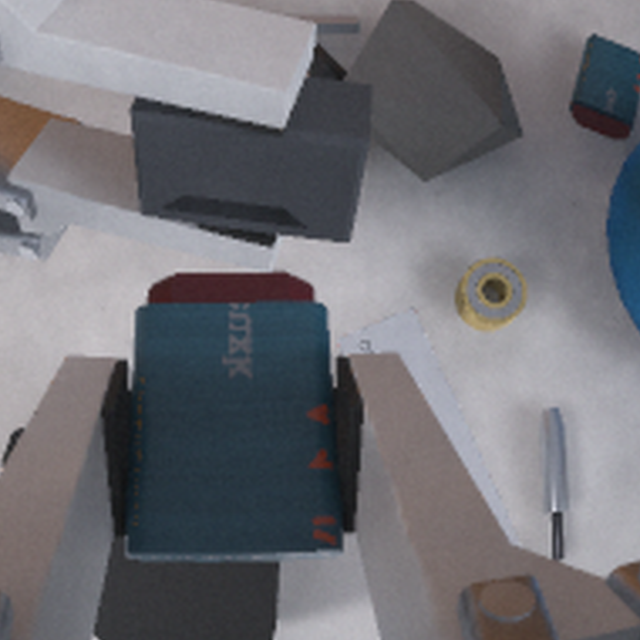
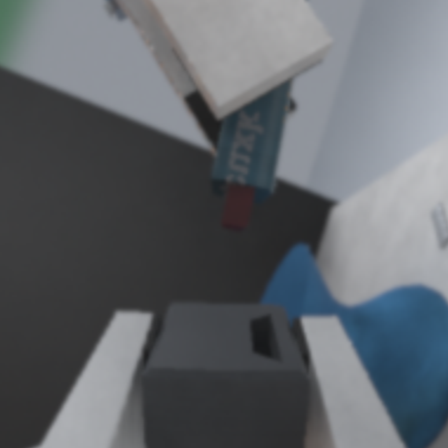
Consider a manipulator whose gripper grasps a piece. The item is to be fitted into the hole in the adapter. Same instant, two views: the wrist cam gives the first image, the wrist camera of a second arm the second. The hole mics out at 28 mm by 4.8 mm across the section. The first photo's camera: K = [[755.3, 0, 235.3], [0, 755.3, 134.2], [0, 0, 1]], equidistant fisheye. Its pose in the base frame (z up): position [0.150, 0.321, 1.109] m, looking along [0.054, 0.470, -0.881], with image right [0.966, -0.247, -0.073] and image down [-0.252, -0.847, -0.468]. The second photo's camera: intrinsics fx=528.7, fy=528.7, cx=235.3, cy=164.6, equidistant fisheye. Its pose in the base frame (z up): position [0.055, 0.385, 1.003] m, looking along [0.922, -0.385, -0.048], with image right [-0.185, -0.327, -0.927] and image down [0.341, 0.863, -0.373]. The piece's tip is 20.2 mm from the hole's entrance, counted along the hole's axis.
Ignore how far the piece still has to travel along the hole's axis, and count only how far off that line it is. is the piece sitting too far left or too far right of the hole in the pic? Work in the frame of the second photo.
too far left

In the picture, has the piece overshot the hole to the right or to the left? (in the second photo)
It has overshot to the left.

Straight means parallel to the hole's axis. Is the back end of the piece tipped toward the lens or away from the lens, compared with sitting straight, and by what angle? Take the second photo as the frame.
Away from the lens, 10.8°

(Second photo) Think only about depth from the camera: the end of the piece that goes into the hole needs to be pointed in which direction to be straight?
Away from the camera

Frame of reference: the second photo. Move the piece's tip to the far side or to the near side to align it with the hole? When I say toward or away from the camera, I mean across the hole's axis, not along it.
near side

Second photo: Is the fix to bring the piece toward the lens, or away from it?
Toward the lens, 3 mm.

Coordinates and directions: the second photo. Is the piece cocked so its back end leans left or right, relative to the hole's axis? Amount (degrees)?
right, 9.8 deg

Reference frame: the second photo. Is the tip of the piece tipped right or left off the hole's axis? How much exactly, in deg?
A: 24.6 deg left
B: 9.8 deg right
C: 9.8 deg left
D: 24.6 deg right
C
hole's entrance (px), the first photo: [233, 210]
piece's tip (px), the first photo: [231, 278]
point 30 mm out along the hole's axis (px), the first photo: [202, 348]
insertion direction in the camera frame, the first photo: [0.16, -0.66, 0.74]
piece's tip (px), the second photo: [232, 227]
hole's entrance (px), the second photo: [263, 335]
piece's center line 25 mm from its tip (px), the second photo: [257, 101]
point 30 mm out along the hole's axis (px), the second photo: [268, 176]
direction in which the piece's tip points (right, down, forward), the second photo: [-0.20, 0.97, -0.16]
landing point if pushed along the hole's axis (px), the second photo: [230, 329]
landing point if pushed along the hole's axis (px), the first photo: [250, 188]
